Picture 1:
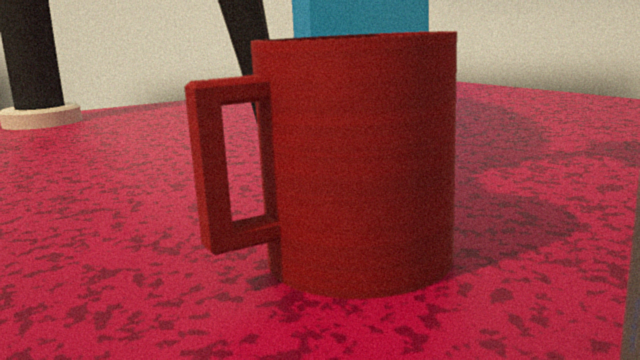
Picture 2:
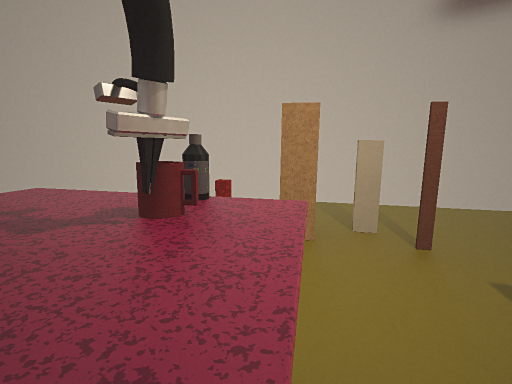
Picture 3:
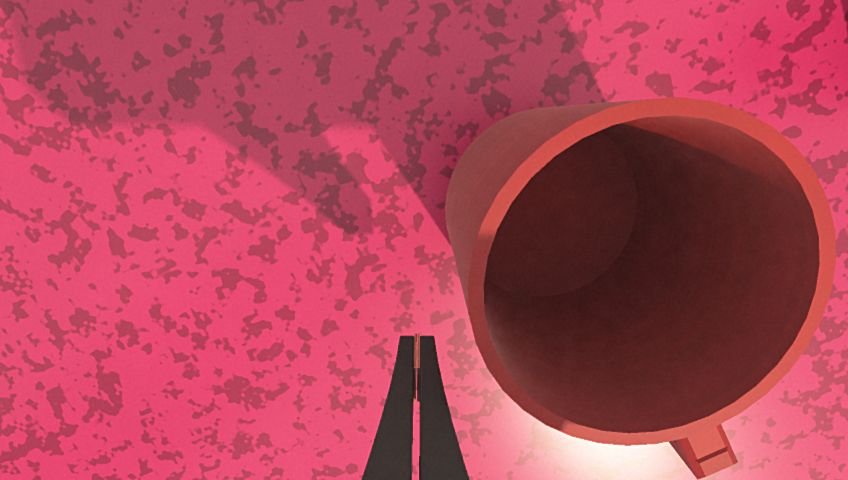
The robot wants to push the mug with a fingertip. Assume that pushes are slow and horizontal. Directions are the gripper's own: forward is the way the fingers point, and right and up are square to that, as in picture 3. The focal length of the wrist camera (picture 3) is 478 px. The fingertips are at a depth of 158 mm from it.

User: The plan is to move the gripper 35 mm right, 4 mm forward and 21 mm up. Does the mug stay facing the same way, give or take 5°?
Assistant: Yes

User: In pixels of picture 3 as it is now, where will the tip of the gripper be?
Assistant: (528, 290)

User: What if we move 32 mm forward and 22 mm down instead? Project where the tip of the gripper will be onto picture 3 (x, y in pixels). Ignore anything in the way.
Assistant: (417, 344)

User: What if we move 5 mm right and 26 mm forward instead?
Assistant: (431, 307)

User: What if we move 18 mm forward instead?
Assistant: (417, 319)

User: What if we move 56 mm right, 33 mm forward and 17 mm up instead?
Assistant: (564, 261)

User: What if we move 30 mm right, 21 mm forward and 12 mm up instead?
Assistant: (500, 286)

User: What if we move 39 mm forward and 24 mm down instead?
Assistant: (417, 338)

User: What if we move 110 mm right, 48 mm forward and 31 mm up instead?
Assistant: (696, 212)
